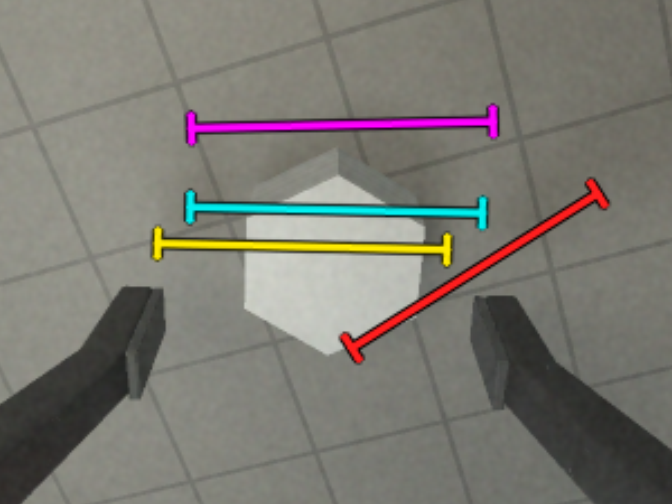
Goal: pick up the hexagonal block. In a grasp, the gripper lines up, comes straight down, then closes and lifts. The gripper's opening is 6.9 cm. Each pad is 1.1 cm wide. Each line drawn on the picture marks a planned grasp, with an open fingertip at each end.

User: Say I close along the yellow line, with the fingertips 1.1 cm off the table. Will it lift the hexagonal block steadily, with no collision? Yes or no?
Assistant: Yes
